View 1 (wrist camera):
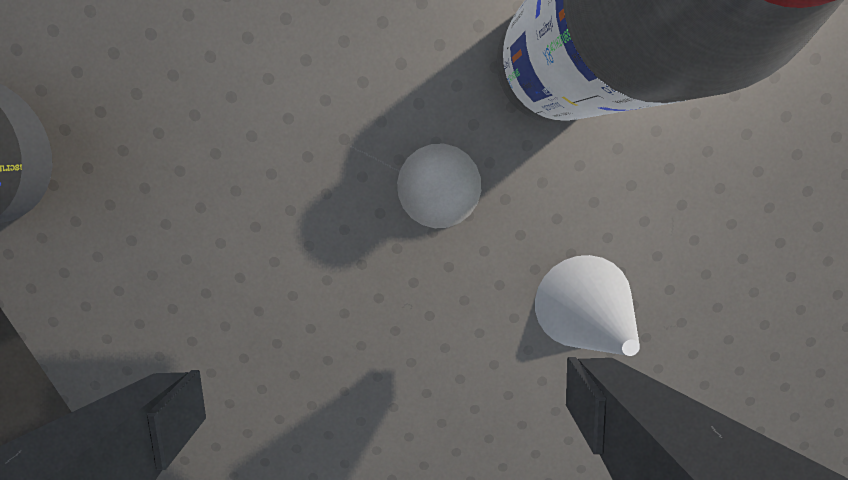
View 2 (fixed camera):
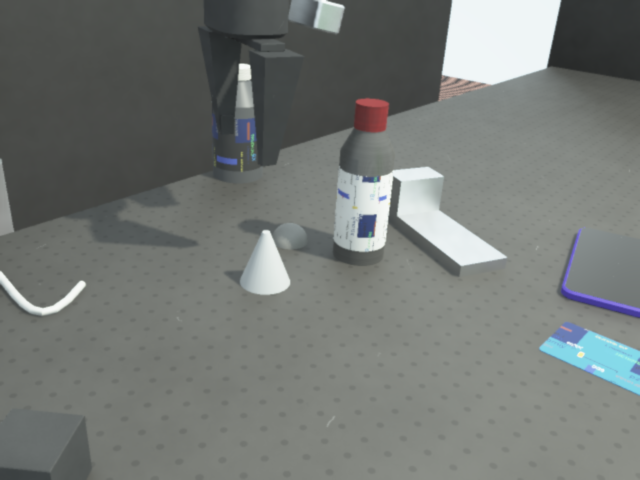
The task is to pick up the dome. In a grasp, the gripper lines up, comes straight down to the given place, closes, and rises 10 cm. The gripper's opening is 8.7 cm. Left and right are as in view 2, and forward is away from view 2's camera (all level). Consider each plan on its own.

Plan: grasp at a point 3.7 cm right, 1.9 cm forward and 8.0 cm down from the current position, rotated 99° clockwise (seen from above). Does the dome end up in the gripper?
No.

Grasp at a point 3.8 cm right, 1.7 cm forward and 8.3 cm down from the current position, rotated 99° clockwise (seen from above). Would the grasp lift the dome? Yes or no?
No

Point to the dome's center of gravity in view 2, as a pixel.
(289, 234)

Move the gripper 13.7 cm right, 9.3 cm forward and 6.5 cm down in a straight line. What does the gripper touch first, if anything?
The bottle
